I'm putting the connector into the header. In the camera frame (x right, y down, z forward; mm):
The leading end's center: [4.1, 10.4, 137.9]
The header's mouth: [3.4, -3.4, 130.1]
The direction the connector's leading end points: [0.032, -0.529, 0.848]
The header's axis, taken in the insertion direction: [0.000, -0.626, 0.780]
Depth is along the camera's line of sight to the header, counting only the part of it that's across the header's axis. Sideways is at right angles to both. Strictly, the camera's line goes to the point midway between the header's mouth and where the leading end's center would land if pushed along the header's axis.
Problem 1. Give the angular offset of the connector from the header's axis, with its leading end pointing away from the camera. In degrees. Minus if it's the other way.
+7
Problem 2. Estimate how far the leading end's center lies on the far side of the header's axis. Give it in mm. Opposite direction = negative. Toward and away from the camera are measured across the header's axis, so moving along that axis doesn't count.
+15.7
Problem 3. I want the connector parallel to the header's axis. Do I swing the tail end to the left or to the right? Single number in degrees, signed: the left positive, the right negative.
-2
